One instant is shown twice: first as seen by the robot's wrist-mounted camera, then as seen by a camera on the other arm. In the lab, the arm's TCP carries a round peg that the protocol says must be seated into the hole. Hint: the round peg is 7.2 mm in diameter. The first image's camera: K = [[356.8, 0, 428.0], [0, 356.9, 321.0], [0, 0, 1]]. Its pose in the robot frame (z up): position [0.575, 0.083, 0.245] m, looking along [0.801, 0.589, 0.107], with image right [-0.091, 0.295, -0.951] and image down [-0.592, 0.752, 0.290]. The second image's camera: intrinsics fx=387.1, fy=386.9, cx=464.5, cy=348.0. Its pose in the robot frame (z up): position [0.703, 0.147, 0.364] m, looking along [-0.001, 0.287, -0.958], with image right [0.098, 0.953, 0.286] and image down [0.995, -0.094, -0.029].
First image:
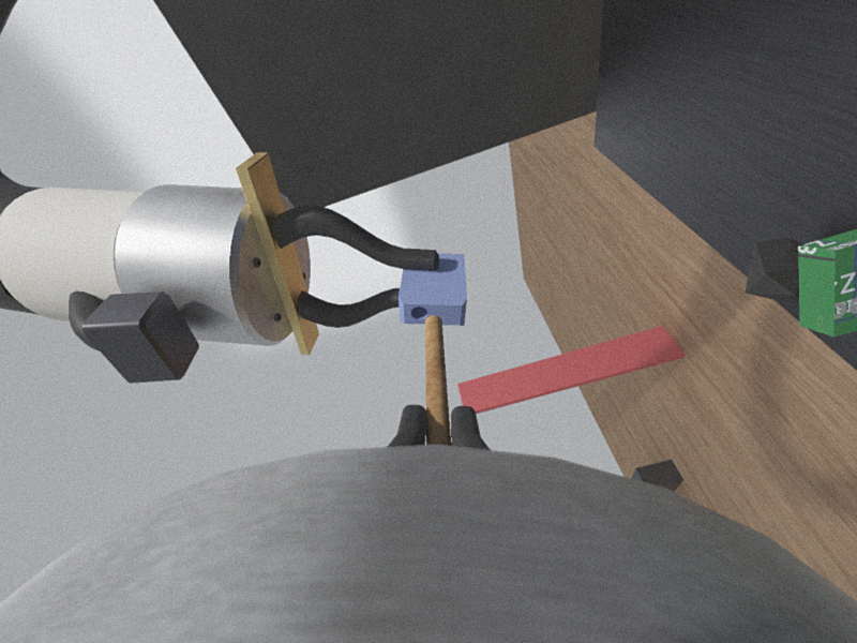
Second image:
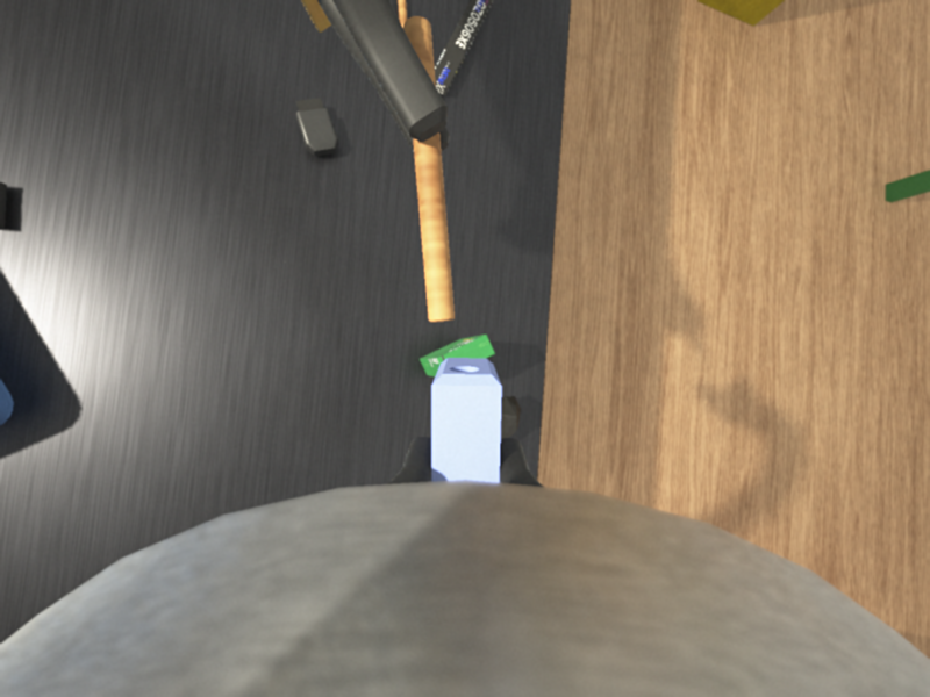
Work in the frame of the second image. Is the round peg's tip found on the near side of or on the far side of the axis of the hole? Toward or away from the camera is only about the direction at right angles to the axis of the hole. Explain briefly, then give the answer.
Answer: The second image: tip at (441, 321), hole at (464, 369)
The first image: tip at (433, 321), hole at (419, 313)
Let g be the gap along the axis, d the offset away from the second image's camera, and s the offset to the right in the second image
s ≈ -6.1 mm
In the second image it looks 13.2 mm out along the axis: 0.98 g + 0.18 d + 0.01 s = 13.2
In the first image it looks 6.3 mm across the axis (right is positive): 0.99 d + 0.11 s = 6.3
Solving: g = 12.2 mm, d = 7.0 mm
Answer: far side
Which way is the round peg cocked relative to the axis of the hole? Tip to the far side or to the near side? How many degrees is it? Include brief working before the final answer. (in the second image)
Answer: Tip at (441, 321)
50 mm back along its center line: (426, 134)
If it were straight, that would be at (442, 129)
The difference has a component of 4.6 px to the far side
At about 1.62 px/mm, that's 4.6 / 1.62 = 2.8 mm
Its tail end leans asin(2.8 / 50) = 3° that way, so its tip points to the near side
Answer: near side, 3°
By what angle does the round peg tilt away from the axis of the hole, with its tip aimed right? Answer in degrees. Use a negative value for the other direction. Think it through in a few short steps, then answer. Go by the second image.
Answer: Tip at (441, 321)
50 mm back along its center line: (426, 134)
If it were straight, that would be at (442, 129)
The difference has a component of 17.3 px left
At about 3.8 px/mm, that's 17.3 / 3.8 = 4.6 mm
Its tail end leans asin(4.6 / 50) = 5° that way, so its tip points right
Answer: 5
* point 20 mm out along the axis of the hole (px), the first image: (416, 345)
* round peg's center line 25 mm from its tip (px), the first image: (435, 363)
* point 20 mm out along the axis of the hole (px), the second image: (465, 292)
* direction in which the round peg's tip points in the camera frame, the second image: [0.08, 0.99, 0.07]
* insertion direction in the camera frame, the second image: [-0.01, 0.99, 0.13]
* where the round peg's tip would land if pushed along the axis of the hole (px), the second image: (441, 364)
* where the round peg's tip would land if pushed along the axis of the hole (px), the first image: (434, 303)
